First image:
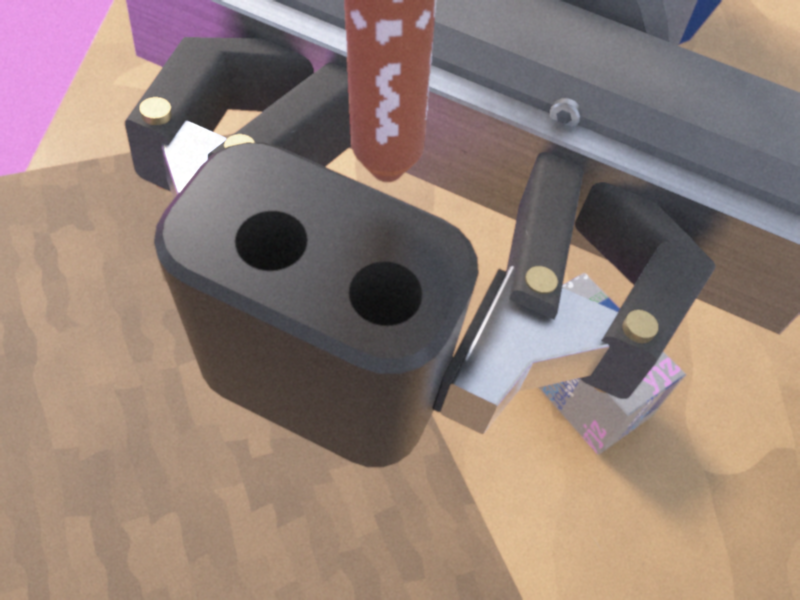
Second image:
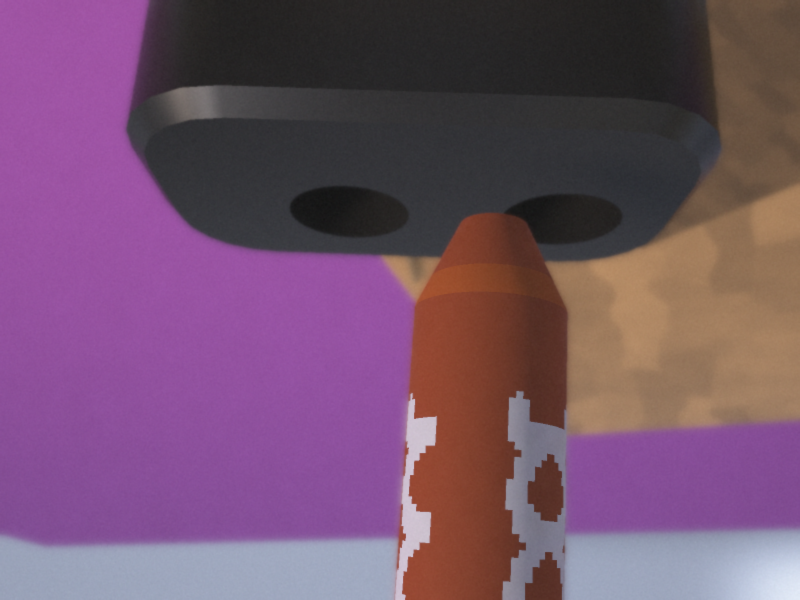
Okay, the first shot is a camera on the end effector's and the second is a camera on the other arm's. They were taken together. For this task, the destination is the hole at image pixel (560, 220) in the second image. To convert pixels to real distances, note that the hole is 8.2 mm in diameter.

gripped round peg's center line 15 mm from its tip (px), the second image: [481, 520]
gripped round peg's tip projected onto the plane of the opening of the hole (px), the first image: [384, 199]
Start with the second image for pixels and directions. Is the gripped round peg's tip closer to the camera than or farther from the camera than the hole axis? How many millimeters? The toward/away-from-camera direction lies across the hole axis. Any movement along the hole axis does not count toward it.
closer, 12 mm
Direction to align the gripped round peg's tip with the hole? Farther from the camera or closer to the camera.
farther
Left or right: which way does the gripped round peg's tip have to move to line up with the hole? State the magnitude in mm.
right, 4 mm
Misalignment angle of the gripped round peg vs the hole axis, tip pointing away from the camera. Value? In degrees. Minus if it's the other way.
-2
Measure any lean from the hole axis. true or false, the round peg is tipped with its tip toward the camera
true
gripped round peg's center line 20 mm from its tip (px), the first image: [389, 34]
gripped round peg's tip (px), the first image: [387, 169]
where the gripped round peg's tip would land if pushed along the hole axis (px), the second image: [494, 131]
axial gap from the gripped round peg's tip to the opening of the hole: 6 mm
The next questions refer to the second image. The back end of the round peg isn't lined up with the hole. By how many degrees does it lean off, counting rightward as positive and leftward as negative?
-2°
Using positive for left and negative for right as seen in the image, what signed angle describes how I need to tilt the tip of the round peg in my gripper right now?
2°
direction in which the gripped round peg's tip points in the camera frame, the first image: [-0.02, 0.46, 0.89]
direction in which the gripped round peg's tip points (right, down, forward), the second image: [0.07, -0.96, 0.28]
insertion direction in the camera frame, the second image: [0.04, -0.95, 0.32]
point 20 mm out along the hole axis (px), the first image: [398, 183]
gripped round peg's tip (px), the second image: [493, 226]
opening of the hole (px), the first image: [385, 293]
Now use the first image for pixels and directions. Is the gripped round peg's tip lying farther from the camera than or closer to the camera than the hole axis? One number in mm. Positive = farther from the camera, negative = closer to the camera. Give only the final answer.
13
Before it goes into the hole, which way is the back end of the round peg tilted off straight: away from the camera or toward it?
The back end is tilted 2° toward the camera.
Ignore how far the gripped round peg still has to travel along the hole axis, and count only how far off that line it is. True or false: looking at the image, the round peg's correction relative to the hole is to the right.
True
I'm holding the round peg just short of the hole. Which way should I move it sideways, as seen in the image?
Right.
